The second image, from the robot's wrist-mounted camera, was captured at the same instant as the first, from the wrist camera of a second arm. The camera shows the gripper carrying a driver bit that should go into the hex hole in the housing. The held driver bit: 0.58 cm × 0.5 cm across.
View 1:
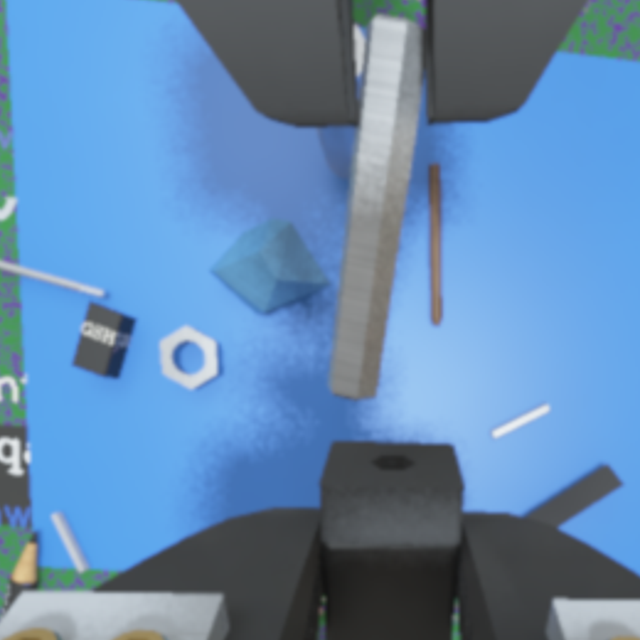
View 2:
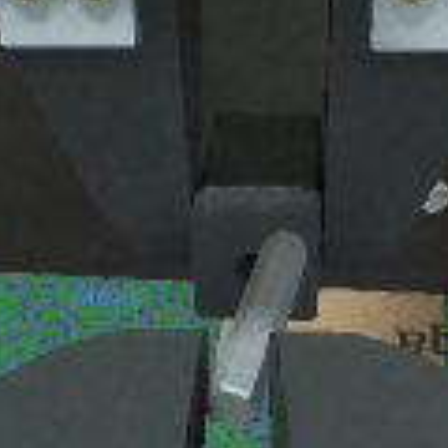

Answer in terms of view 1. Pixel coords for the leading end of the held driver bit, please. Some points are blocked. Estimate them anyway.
(351, 393)
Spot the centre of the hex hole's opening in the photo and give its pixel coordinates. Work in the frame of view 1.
(392, 462)
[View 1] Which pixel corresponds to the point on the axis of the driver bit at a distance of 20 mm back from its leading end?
(377, 191)
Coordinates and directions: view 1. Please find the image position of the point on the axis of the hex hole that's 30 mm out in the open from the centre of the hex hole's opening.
(398, 217)
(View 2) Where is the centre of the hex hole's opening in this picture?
(255, 270)
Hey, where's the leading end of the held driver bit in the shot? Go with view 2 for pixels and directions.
(286, 248)
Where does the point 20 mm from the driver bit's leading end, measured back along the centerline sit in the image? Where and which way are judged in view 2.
(255, 336)
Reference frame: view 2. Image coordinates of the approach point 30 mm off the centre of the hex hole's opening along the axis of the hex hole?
(240, 405)
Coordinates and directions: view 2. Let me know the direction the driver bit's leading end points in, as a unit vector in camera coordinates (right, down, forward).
[0.19, -0.56, 0.81]
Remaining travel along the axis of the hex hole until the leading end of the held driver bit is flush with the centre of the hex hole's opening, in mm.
12.2 mm
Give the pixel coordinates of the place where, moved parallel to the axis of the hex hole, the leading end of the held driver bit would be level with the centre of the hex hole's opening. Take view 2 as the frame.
(288, 202)
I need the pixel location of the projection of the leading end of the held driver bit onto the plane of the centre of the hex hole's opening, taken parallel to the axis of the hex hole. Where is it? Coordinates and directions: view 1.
(352, 494)
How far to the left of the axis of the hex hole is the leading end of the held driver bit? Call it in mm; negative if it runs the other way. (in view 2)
-3.8
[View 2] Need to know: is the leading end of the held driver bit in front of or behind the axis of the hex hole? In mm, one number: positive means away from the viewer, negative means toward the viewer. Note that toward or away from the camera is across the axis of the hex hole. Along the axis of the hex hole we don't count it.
-11.4
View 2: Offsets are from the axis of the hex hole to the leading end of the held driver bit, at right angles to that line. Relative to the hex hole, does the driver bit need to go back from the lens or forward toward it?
Back from the lens, 11.4 mm.
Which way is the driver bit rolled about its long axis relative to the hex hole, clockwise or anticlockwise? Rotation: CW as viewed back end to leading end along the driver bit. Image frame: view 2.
clockwise
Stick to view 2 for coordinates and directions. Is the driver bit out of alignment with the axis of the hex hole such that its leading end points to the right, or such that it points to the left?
right
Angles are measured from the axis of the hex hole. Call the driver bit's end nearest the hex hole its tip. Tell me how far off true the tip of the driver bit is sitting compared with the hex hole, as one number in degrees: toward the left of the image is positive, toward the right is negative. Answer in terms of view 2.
-7.8°
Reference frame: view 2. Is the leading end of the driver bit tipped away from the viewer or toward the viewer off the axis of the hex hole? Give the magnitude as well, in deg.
1.0° away
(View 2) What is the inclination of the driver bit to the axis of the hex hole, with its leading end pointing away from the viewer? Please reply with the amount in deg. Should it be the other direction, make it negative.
1.0
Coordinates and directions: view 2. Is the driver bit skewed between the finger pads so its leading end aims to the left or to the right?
right
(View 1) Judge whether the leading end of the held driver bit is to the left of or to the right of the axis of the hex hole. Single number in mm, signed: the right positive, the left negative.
-5.1
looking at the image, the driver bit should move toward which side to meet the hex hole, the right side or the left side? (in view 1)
the right side
